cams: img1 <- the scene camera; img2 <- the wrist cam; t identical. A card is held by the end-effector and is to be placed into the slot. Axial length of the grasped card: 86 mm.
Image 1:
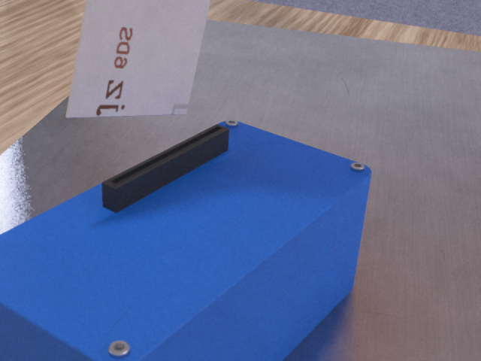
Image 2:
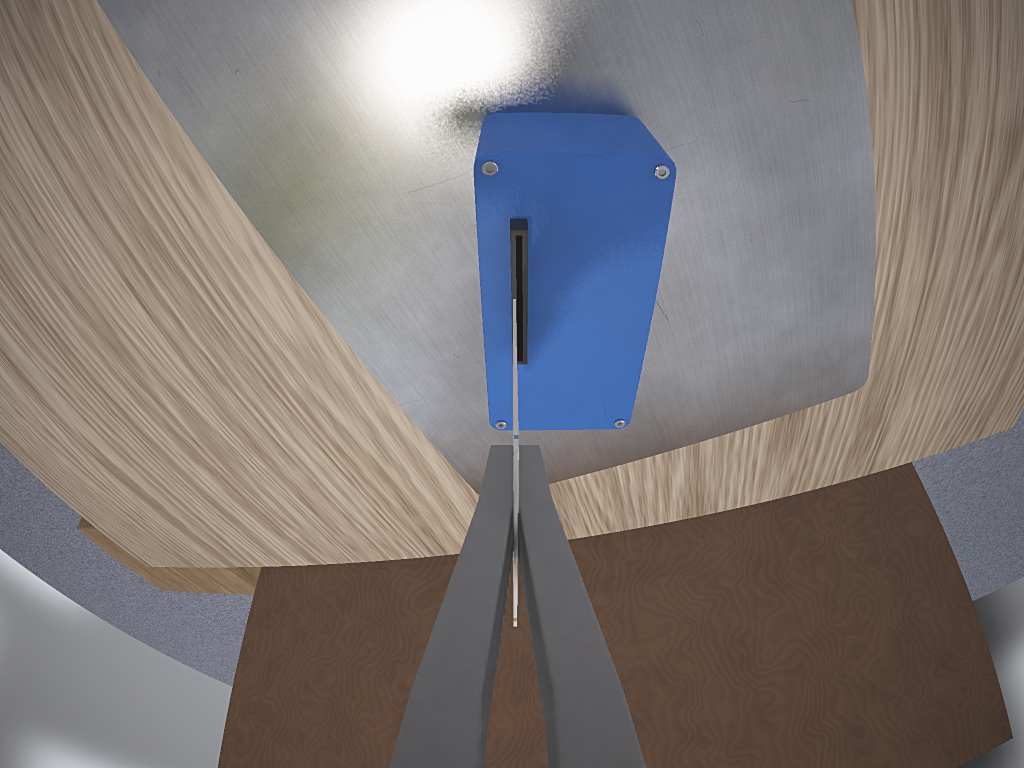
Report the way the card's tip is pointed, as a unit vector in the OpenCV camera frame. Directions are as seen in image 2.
[0.00, -0.47, 0.88]
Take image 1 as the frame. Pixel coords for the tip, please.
(131, 115)
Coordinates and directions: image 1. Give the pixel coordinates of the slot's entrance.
(170, 152)
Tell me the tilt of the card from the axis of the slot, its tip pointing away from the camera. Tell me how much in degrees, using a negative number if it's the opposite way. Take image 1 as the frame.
-12
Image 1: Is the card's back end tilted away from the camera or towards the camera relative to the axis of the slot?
Away
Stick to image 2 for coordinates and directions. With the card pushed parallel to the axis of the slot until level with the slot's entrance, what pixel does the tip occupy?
(514, 339)
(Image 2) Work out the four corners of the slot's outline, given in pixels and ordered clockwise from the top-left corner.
(515, 235), (522, 235), (522, 361), (517, 361)
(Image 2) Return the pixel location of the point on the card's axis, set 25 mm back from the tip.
(514, 408)
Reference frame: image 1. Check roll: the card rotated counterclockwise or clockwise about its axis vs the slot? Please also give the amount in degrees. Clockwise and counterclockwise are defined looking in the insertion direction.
Clockwise, 1 deg
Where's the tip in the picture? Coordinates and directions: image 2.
(514, 372)
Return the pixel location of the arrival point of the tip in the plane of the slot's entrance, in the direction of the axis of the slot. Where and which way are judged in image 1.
(132, 167)
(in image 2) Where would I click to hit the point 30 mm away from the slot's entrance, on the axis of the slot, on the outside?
(520, 359)
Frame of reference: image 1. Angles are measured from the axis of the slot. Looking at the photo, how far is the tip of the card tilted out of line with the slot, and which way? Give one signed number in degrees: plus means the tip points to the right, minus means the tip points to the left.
-11°
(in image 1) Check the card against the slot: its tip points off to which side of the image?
Left
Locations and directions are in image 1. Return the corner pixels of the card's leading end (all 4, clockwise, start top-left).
(69, 117), (181, 114), (183, 114), (71, 118)
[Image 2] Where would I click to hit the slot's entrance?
(519, 304)
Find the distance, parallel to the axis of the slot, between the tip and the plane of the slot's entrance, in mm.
18.1 mm
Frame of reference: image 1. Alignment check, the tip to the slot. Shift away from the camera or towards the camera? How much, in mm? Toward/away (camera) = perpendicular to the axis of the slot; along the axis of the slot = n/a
Away, 10.9 mm
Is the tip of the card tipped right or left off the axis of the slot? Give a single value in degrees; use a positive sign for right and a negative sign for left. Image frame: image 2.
0
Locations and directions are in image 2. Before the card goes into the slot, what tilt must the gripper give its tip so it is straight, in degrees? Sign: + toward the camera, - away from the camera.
+16°
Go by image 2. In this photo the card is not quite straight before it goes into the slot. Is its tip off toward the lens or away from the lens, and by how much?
Away from the lens, 16°
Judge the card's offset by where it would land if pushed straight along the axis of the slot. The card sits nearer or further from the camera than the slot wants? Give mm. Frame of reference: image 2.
Further, 16.5 mm.
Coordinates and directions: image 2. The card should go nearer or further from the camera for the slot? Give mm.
Nearer, 16.5 mm.
